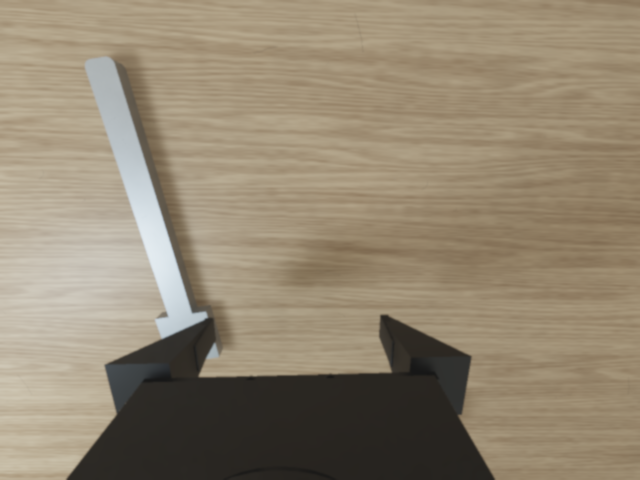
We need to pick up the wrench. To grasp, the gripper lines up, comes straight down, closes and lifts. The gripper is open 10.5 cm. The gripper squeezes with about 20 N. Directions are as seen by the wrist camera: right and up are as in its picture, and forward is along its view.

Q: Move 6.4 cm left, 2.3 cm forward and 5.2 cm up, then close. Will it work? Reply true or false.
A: true

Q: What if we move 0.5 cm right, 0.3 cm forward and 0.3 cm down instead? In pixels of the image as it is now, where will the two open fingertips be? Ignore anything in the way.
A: (225, 331) and (386, 328)

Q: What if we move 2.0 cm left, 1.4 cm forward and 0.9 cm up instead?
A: (193, 309) and (345, 306)

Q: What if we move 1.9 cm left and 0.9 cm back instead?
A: (177, 334) and (351, 330)
